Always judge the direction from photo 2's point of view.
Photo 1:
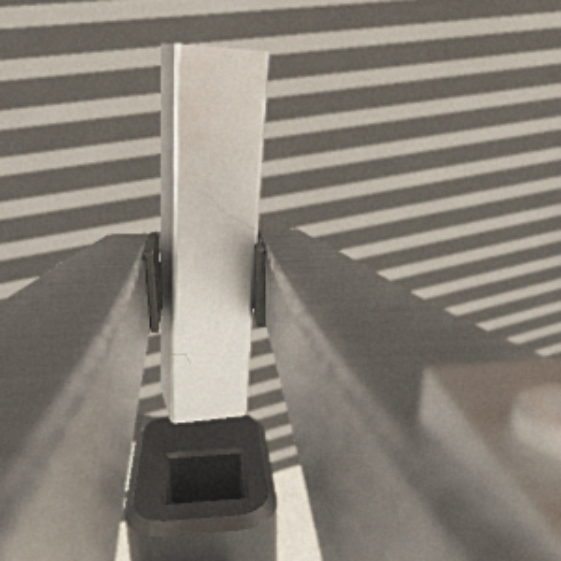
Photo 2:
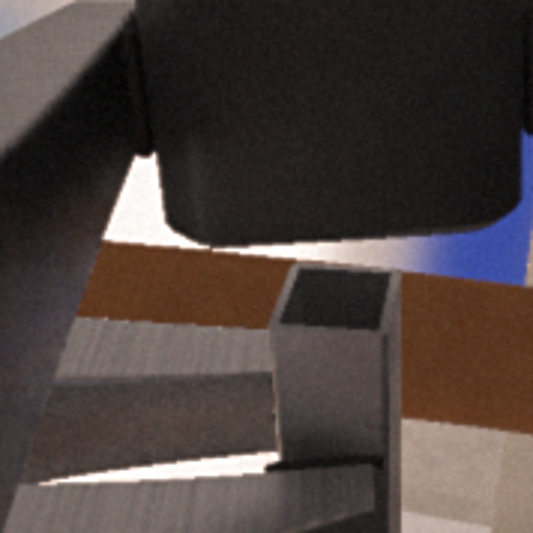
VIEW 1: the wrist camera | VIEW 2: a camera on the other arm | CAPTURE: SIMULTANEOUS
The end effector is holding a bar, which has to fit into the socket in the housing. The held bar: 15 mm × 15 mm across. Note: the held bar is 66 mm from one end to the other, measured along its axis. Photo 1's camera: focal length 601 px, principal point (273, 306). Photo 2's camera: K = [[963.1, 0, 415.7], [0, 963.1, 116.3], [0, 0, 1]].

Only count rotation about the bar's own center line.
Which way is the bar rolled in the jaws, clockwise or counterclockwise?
clockwise

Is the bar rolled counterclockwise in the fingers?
no
